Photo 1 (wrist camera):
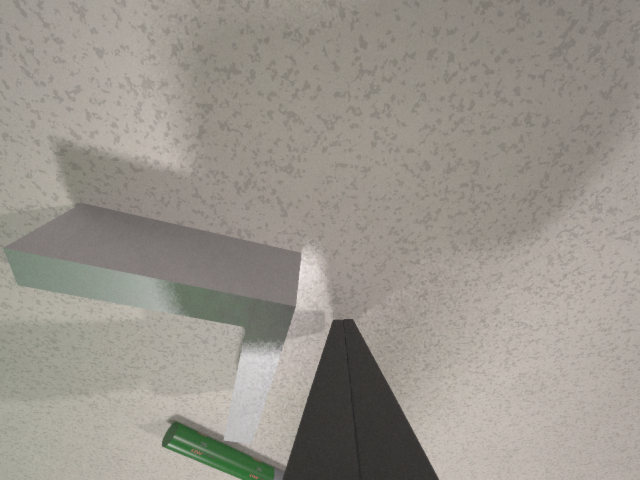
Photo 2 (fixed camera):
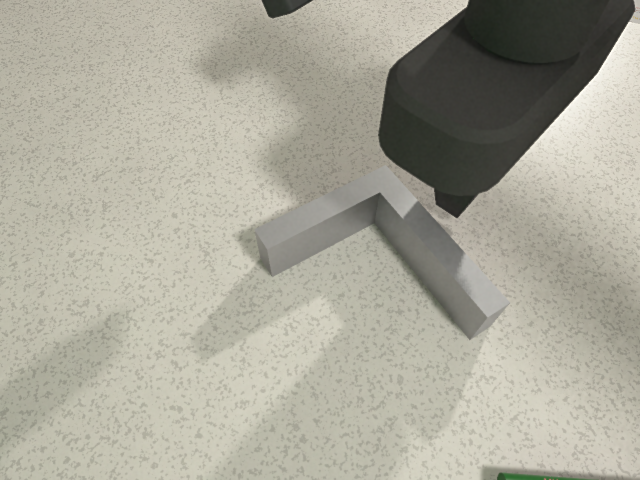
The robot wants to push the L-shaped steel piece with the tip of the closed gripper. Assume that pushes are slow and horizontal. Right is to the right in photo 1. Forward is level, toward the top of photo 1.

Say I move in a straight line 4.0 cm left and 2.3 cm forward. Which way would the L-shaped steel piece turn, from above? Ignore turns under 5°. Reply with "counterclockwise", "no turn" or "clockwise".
counterclockwise

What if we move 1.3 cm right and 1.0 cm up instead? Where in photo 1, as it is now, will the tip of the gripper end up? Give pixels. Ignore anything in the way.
[370, 345]

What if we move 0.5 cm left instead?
[332, 328]

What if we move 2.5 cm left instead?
[292, 329]
